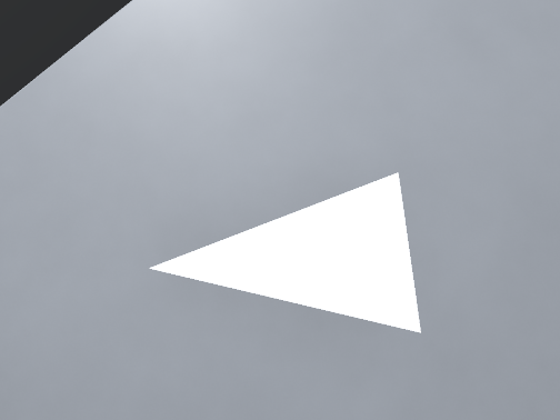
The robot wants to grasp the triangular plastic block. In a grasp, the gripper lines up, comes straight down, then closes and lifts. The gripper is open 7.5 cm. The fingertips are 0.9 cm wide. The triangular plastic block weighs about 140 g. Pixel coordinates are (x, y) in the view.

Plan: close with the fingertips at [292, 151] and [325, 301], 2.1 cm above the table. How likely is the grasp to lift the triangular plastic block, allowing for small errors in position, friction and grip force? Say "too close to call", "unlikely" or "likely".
unlikely
